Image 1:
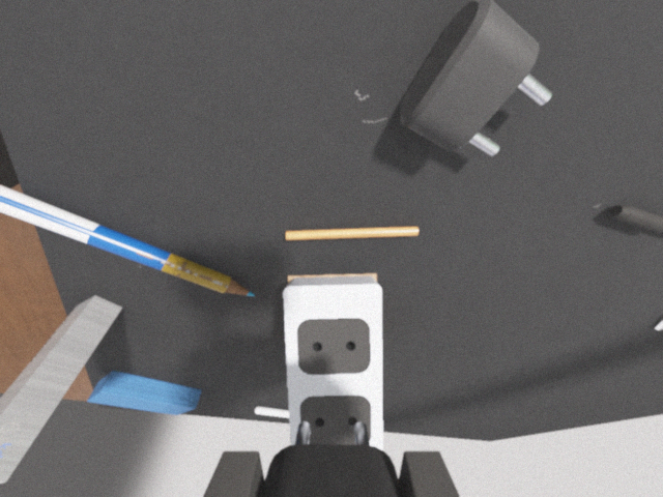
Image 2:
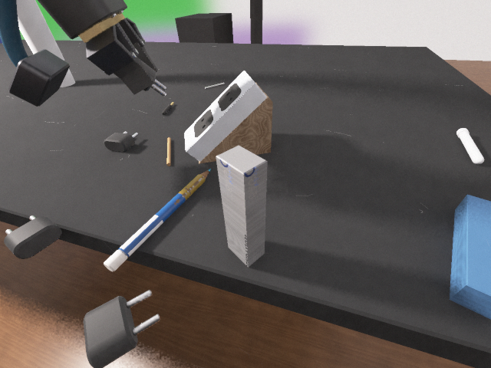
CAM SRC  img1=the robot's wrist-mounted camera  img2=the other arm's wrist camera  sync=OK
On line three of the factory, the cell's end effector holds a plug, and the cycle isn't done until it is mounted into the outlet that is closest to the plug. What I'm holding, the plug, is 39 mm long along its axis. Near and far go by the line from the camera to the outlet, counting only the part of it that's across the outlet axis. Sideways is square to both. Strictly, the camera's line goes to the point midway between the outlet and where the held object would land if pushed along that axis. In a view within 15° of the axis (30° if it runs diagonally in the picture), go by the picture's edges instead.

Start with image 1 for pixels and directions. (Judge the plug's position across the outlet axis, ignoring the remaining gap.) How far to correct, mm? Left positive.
-1.0 mm

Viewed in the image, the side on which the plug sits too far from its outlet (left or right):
Left

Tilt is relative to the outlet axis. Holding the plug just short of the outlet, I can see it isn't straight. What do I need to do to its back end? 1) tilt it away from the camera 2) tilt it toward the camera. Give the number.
1
